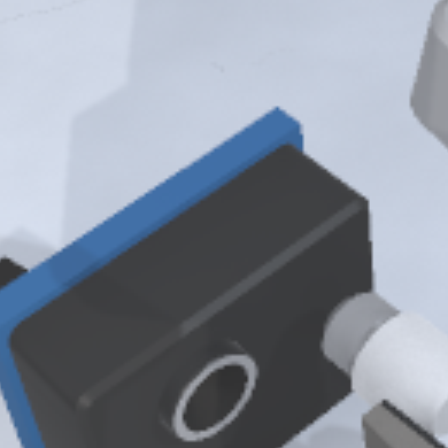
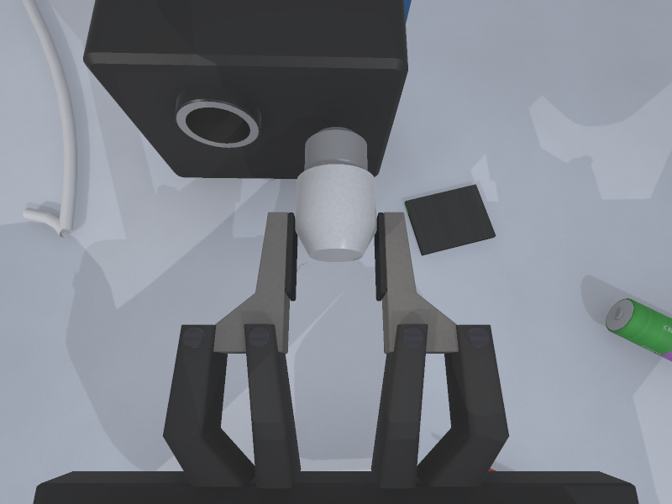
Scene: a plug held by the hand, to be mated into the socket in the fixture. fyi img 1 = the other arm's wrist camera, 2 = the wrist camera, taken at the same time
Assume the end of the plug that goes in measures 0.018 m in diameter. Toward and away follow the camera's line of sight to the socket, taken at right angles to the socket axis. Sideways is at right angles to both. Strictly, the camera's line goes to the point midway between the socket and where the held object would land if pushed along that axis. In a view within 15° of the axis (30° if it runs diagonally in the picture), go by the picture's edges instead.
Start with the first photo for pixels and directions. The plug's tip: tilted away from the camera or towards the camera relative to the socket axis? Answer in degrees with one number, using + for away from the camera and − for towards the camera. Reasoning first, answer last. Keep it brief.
If it were straight, the plug would be seen about 61° from end-on
It's seen about 61° from end-on
Its back end leans 61 - 61 = 0°
Answer: 0
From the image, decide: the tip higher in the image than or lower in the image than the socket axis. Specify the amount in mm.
Higher, 31.6 mm
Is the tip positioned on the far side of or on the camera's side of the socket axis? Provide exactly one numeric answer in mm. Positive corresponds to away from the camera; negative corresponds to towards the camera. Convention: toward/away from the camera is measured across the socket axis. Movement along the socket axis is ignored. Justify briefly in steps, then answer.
The first photo: tip at (344, 319), socket at (215, 398)
The second photo: tip at (336, 139), socket at (218, 126)
Let g be the gap along the axis, d the offset away from the first photo's camera, and s the offset downward in the first photo
s ≈ -31.6 mm
In the first photo it looks 9.4 mm out along the axis: 0.86 g + 0.51 d + 0.03 s = 9.4
In the second photo it looks 32.7 mm across the axis (right is positive): 0.67 d - 0.74 s = 32.7
Solving: g = 3.8 mm, d = 13.9 mm
Answer: 13.9
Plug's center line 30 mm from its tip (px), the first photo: (439, 395)
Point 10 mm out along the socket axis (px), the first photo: (245, 425)
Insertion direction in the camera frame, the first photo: [-0.65, -0.49, 0.58]
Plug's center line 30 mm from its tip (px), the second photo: (335, 237)
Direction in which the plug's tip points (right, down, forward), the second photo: [0.00, -0.96, 0.26]
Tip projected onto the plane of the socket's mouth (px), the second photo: (336, 127)
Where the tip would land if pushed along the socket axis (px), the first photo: (332, 310)
